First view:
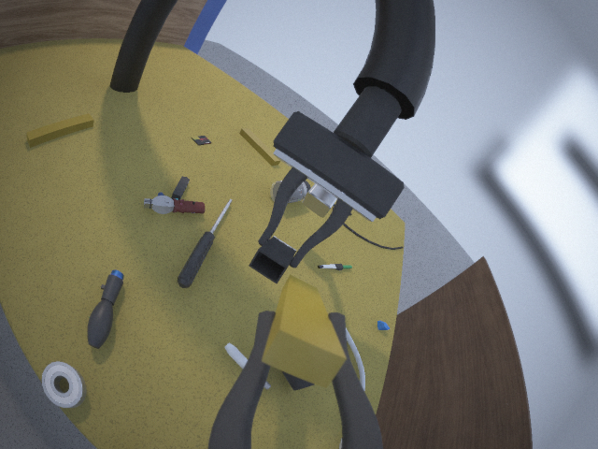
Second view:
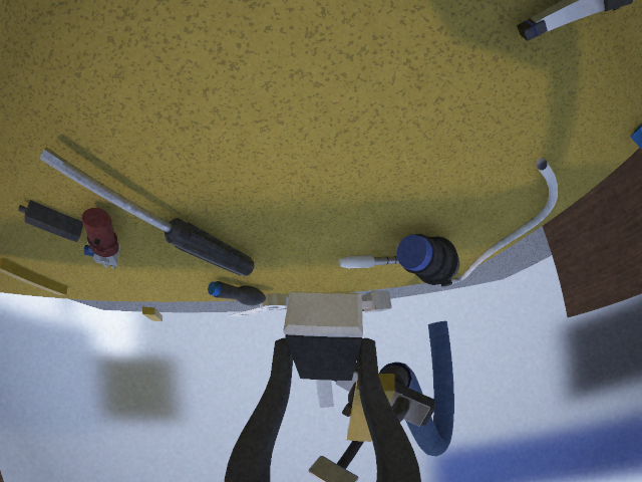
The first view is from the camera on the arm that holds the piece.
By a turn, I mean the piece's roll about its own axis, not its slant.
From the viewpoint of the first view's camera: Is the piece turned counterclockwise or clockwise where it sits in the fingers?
Clockwise
